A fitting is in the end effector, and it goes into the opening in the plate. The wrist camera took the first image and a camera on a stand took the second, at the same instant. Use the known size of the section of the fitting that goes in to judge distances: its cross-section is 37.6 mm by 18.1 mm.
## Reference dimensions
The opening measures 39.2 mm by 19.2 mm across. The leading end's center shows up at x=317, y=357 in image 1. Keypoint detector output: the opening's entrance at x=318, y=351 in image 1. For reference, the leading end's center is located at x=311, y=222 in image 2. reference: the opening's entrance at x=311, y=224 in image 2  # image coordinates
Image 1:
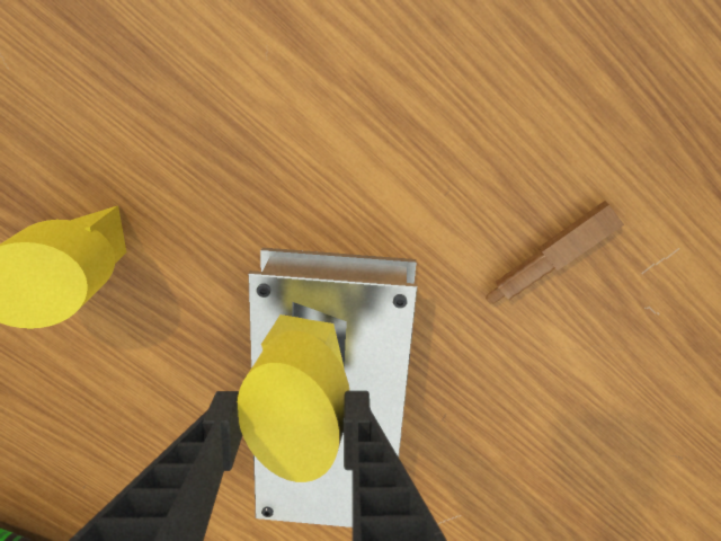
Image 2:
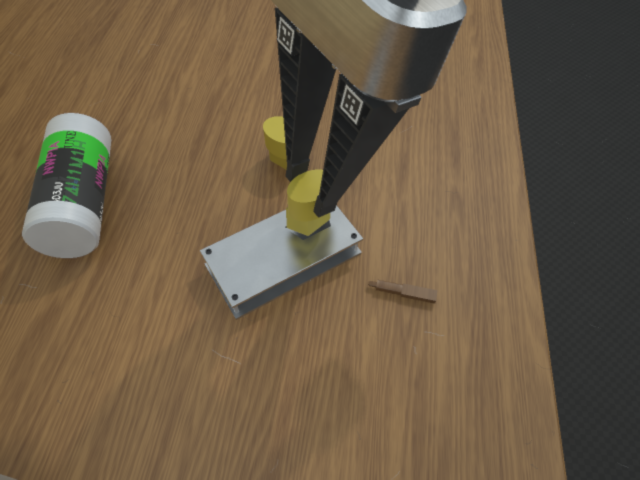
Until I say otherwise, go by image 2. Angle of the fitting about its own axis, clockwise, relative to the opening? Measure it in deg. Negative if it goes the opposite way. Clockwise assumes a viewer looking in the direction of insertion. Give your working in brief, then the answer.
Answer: Across its leading end, its midline runs from x=303, y=217 to x=318, y=227
Matched to the opening, that would run from x=305, y=215 to x=316, y=229
So it's rolled about 15° counterclockwise
So: -15

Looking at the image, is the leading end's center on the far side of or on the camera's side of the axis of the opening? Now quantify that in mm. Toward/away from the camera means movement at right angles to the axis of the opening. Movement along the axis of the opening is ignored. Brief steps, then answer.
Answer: Image 2: leading end at x=311, y=222, opening at x=311, y=224
Image 1: leading end at x=317, y=357, opening at x=318, y=351
Let g be the gap along the axis, d the offset away from image 2's camera, and s the offset to the right in image 2
s ≈ 0.1 mm
In image 2 it looks 2.0 mm out along the axis: 0.59 g + 0.81 d = 2.0
In image 1 it looks 2.2 mm out along the axis: 0.56 g - 0.28 d - 0.78 s = 2.2
Solving: g = 3.9 mm, d = -0.4 mm
So: 0.4 mm to the camera's side

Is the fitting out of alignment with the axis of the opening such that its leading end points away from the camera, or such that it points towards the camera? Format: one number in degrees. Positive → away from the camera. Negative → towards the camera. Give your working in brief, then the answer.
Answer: If it were straight, the fitting would be seen about 37° from end-on
It's seen about 43° from end-on
Its back end leans 43 - 37 = 6° away from the camera, so its leading end points towards the camera
So: -6
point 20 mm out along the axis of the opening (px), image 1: x=310, y=384
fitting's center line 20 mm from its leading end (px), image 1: x=304, y=387
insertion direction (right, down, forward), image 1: [0.06, -0.42, 0.90]
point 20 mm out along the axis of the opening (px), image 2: x=310, y=209
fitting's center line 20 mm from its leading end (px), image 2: x=311, y=204
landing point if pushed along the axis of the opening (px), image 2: x=311, y=225
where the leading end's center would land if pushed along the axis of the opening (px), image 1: x=319, y=351

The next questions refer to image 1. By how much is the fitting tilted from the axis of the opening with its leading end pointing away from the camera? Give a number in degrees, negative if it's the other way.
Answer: 3

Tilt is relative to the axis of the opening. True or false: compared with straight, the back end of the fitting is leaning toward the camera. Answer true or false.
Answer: true
